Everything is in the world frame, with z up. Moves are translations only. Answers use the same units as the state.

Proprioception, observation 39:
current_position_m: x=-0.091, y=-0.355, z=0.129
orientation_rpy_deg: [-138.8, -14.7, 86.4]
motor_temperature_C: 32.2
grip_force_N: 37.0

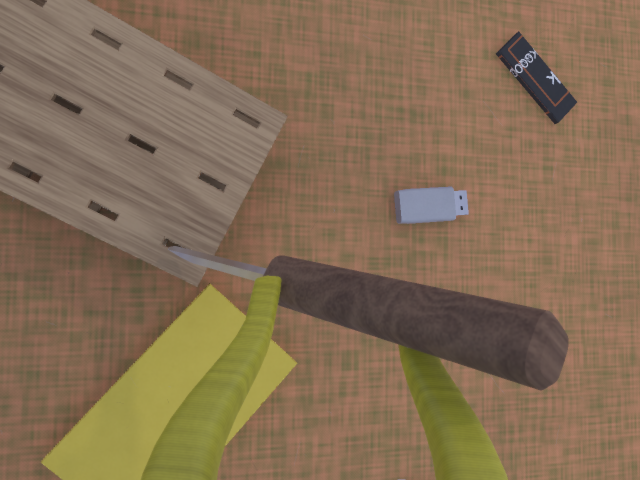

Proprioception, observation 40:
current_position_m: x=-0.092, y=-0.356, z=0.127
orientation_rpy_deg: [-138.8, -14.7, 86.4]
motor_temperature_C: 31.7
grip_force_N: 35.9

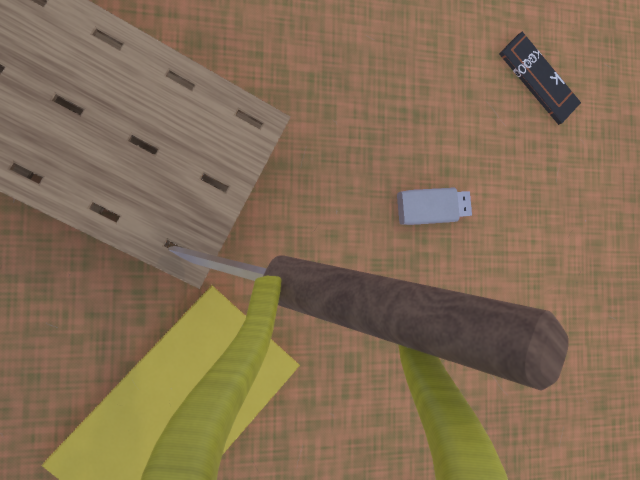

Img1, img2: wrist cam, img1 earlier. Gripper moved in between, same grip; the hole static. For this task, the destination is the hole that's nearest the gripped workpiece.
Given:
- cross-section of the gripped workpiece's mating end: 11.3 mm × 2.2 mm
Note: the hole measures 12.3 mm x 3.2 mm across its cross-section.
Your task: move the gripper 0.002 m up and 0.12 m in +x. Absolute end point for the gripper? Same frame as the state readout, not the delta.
x=0.028, y=-0.356, z=0.129
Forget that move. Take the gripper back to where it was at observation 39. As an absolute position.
x=-0.091, y=-0.355, z=0.129
